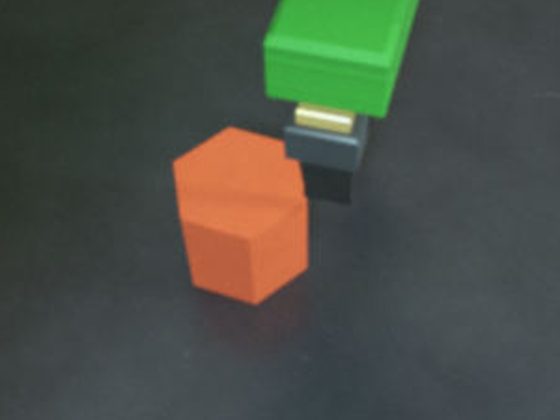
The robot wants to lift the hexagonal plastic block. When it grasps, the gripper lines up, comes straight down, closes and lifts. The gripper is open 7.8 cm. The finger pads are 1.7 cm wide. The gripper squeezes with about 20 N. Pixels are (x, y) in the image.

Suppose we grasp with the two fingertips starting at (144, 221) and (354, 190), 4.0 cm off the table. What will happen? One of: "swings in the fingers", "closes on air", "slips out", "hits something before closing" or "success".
success
